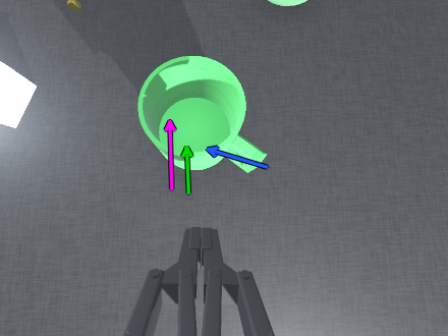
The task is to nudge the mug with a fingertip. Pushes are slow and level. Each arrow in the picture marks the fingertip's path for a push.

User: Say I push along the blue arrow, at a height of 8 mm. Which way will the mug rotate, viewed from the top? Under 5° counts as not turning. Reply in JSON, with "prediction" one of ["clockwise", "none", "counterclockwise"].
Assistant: {"prediction": "clockwise"}
